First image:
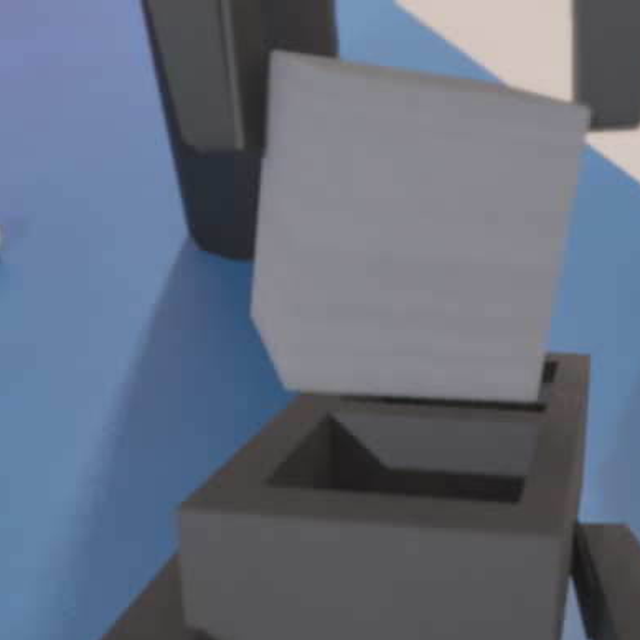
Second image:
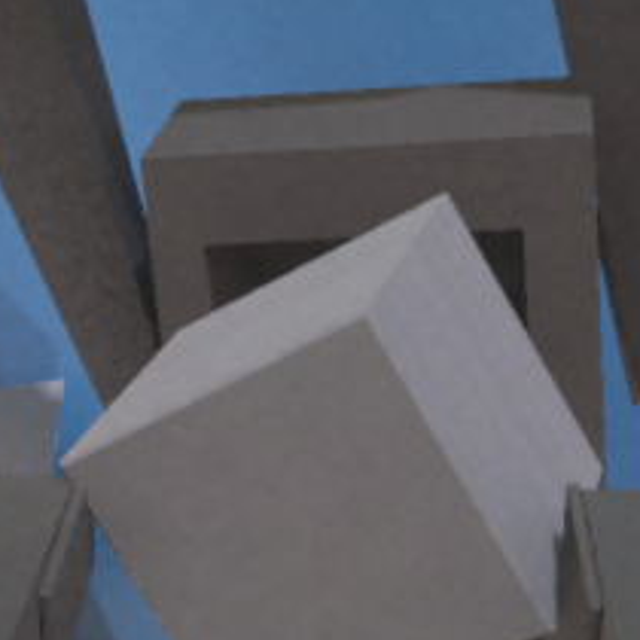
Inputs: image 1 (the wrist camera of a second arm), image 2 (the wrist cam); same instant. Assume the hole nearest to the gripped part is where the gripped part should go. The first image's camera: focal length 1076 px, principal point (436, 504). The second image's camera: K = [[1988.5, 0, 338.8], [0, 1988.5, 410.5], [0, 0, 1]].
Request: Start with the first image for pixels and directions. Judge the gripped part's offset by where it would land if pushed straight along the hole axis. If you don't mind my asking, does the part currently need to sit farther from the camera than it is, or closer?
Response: farther
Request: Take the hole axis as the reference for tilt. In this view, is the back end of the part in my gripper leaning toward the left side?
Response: No
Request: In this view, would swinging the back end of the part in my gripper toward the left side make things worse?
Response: No
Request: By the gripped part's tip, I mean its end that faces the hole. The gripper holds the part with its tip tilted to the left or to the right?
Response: The tip is tilted to the left.
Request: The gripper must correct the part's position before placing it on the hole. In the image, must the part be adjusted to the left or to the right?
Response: To the right
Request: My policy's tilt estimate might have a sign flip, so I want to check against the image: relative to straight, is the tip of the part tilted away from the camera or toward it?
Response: The tip is tilted away from the camera.
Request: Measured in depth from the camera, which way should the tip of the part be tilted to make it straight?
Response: Toward the camera
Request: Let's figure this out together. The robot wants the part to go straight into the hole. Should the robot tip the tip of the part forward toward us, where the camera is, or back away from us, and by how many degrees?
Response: Forward toward us, 2 degrees.
